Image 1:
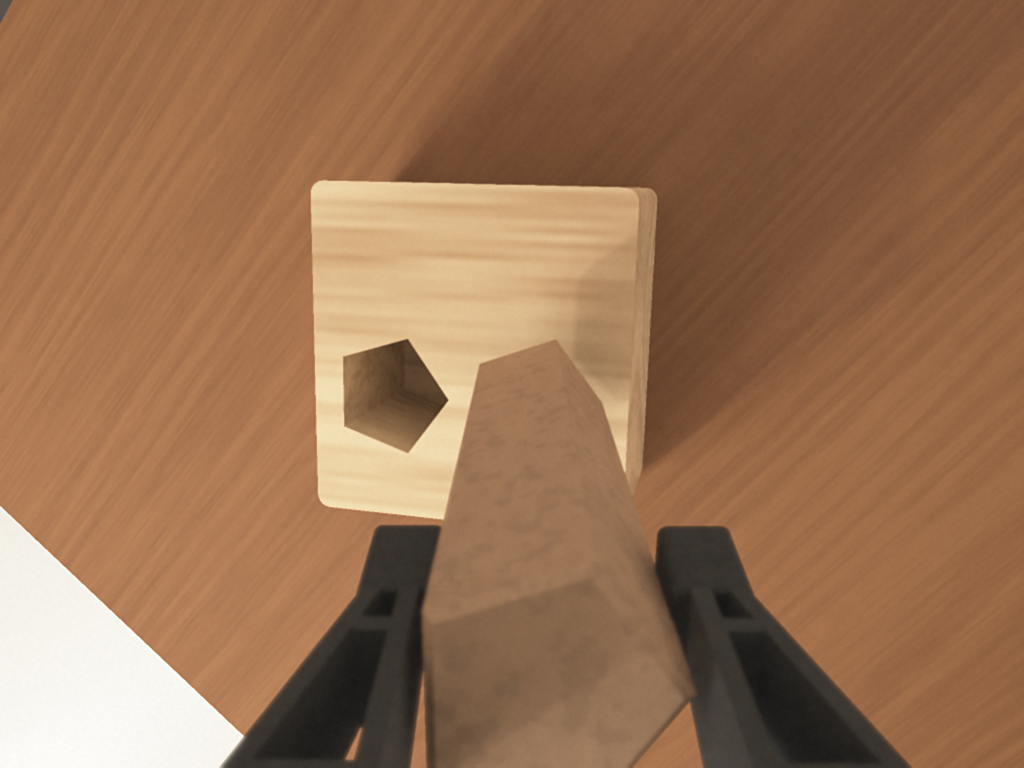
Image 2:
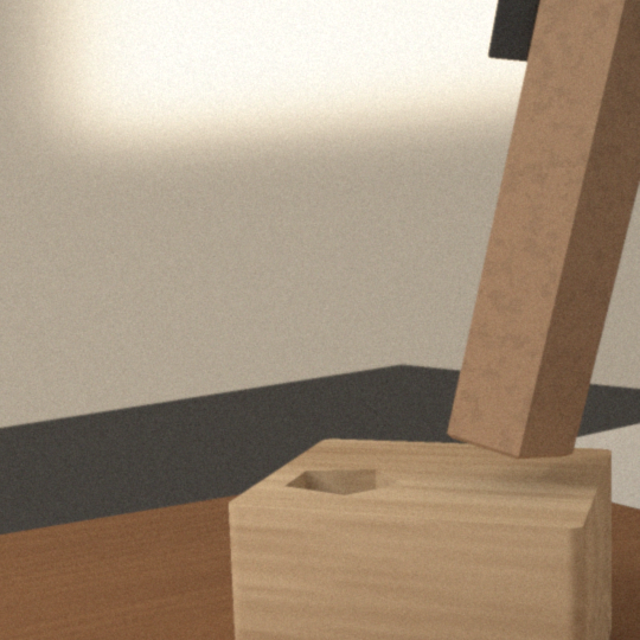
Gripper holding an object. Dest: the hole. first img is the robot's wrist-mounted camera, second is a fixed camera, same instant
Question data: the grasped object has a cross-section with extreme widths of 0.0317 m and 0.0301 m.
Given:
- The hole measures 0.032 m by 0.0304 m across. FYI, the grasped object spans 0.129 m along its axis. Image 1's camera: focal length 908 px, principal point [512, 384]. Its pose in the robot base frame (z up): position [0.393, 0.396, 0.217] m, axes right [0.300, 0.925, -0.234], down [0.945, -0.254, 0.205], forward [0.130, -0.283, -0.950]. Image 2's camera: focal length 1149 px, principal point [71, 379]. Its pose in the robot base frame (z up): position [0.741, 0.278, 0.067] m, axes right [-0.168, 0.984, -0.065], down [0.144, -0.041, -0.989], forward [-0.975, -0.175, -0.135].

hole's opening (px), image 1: [389, 395]
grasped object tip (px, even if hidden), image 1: [534, 401]
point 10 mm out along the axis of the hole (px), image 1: [376, 403]
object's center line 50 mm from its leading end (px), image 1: [536, 466]
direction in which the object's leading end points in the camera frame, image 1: [0.01, -0.23, 0.97]
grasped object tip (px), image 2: [504, 441]
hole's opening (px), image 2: [342, 480]
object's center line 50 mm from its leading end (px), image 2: [547, 255]
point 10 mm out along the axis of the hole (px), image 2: [341, 445]
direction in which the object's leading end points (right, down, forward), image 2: [-0.12, 0.96, 0.26]
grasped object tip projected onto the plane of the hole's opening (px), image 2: [505, 485]
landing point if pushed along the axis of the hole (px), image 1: [544, 391]

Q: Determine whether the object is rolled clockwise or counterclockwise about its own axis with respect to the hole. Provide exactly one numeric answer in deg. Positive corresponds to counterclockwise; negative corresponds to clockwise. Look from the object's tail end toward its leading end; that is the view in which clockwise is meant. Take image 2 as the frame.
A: 1

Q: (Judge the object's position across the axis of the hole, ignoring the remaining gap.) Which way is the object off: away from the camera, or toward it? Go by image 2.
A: toward

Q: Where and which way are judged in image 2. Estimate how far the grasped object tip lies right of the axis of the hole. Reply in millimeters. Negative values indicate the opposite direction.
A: 42.5

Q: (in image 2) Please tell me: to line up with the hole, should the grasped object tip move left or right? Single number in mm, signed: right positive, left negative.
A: -42.5

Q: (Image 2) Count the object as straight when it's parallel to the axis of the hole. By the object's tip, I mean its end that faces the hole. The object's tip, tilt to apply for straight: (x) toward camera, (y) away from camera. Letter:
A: x

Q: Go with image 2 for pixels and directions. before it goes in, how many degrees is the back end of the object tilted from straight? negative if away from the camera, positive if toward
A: +4°
